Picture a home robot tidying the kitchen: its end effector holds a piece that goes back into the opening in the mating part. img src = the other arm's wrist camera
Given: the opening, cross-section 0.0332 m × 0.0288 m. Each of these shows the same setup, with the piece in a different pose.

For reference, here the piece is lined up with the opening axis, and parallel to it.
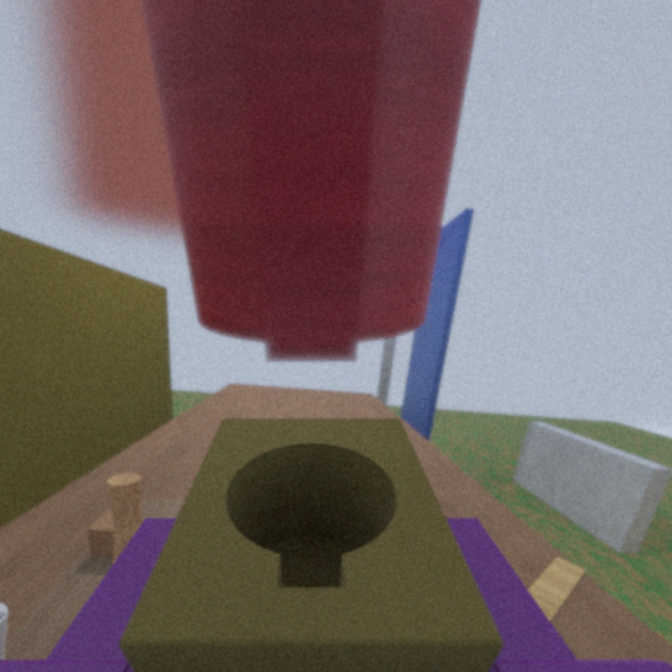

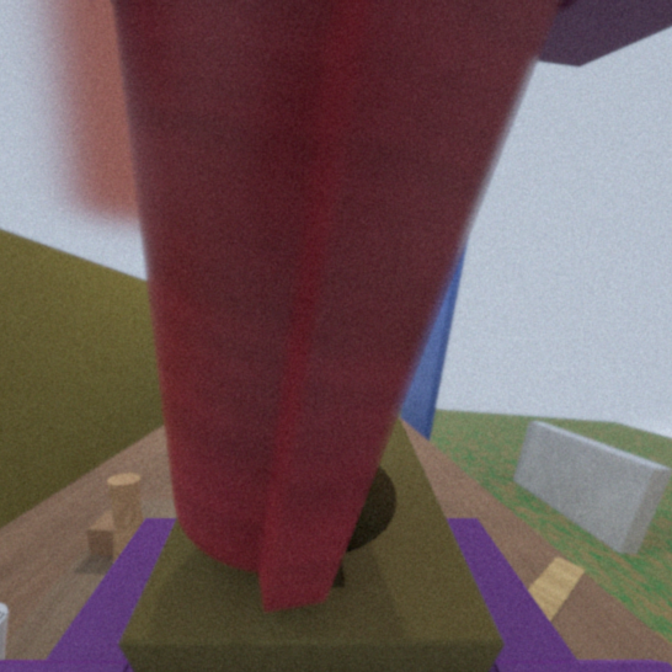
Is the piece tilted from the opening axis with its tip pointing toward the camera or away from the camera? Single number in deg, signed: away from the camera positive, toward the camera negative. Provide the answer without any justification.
6
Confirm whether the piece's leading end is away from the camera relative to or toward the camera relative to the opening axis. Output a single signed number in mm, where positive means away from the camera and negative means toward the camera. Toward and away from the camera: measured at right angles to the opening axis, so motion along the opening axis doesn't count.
-4
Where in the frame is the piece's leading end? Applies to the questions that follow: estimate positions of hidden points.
(270, 490)
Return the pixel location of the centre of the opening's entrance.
(311, 488)

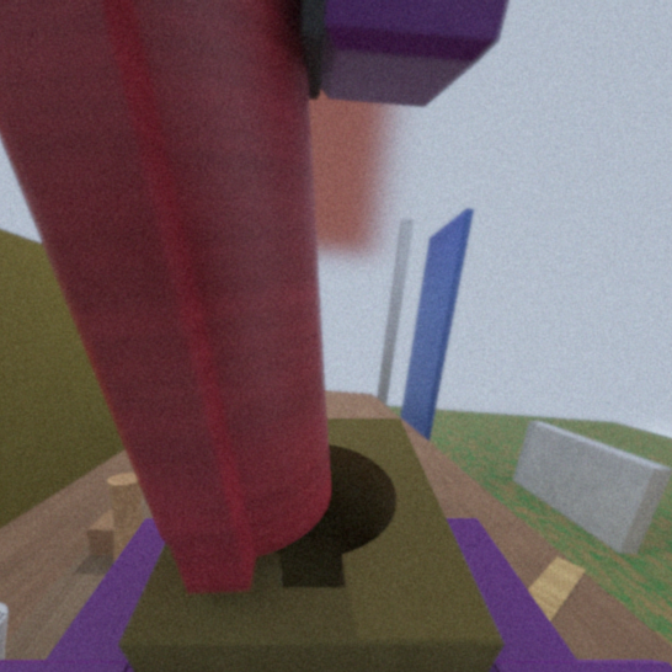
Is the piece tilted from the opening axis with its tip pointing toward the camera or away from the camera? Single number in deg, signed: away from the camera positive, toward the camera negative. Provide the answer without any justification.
-4
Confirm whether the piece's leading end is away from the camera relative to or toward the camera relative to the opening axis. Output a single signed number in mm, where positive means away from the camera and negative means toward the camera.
-2
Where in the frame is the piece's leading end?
(246, 493)
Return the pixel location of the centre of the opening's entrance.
(311, 488)

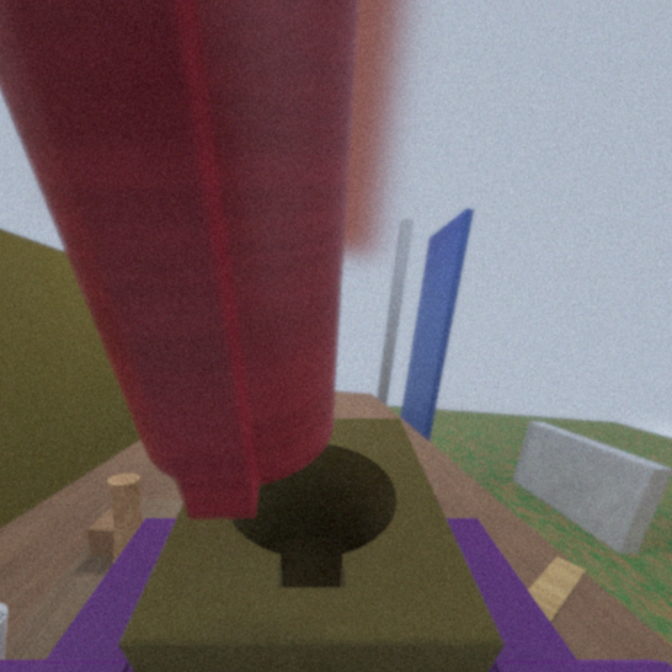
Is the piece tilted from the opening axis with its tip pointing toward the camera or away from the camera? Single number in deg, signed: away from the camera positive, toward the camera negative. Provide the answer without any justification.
7
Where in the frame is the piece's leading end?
(242, 421)
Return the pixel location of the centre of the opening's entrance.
(311, 488)

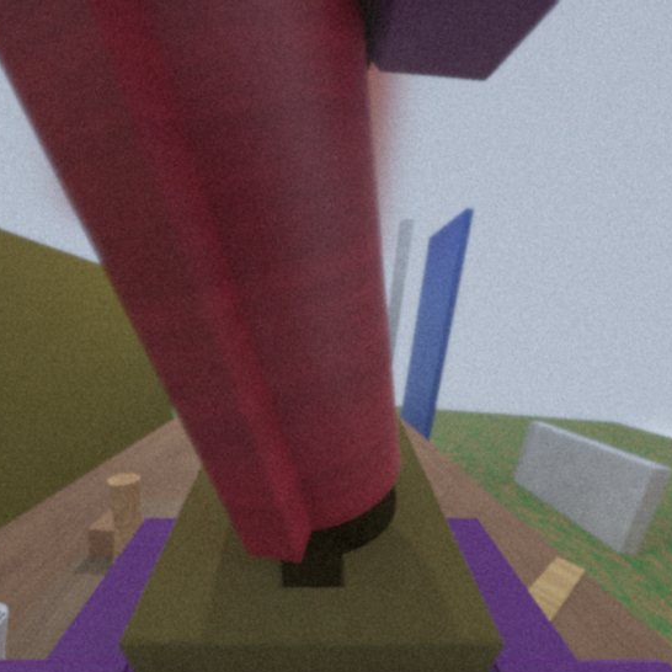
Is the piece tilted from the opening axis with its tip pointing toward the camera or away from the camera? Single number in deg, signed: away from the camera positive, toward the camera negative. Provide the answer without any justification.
1
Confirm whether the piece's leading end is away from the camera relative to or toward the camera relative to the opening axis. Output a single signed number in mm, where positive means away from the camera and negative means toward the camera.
0
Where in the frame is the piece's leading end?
(314, 465)
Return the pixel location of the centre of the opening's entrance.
(311, 488)

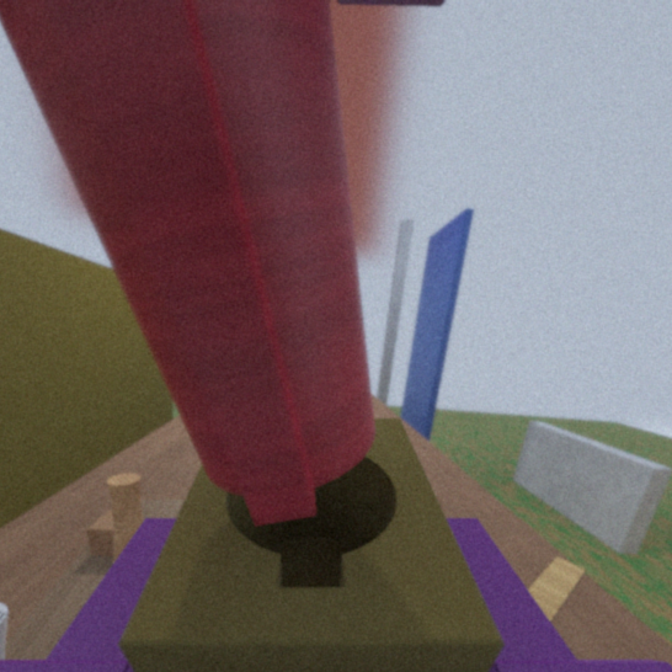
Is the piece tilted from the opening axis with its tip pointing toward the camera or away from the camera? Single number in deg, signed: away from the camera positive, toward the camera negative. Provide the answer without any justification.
-1
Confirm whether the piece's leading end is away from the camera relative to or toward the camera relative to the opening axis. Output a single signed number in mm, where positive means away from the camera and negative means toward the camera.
2
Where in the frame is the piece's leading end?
(288, 438)
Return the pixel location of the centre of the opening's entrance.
(311, 488)

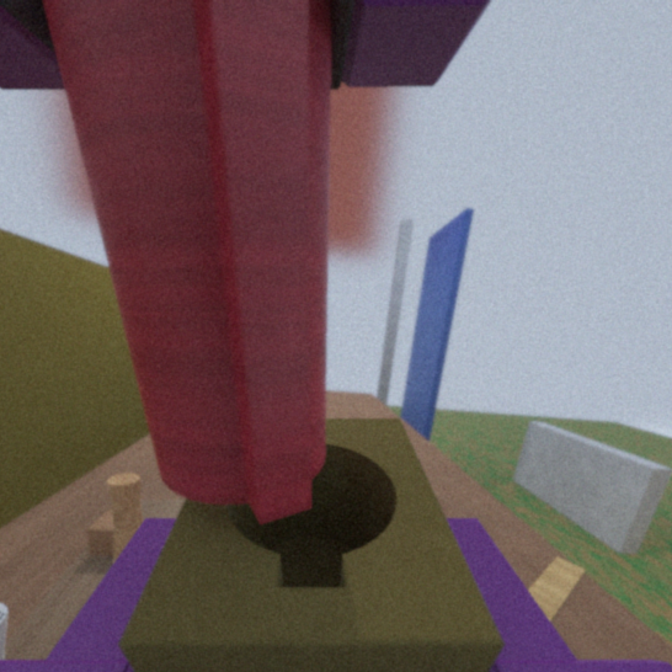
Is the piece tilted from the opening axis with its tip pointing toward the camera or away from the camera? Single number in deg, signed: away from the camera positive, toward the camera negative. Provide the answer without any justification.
-6
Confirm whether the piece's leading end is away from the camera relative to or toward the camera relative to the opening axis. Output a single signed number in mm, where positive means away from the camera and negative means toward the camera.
5
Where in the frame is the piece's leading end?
(245, 455)
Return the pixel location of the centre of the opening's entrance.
(311, 488)

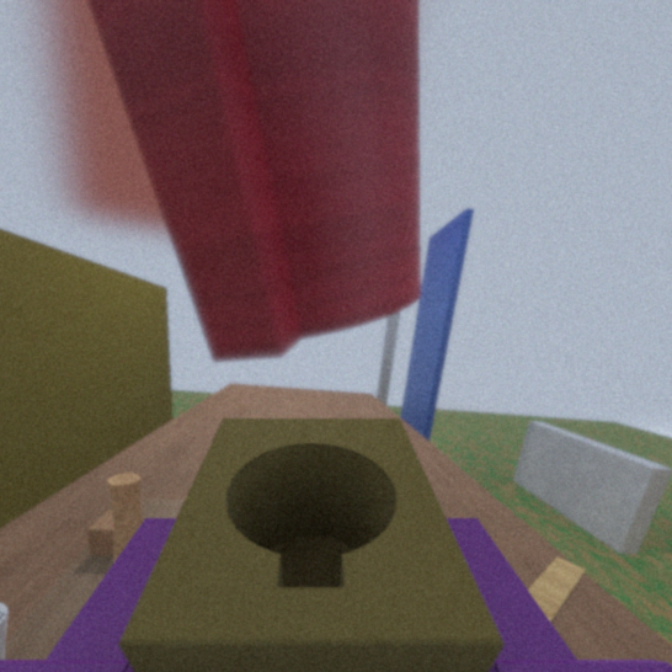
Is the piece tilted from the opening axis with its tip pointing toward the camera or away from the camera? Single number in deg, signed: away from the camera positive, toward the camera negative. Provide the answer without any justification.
-1
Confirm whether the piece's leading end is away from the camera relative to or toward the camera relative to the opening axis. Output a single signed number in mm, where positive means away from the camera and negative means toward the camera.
2
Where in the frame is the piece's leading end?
(310, 309)
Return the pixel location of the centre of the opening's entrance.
(311, 488)
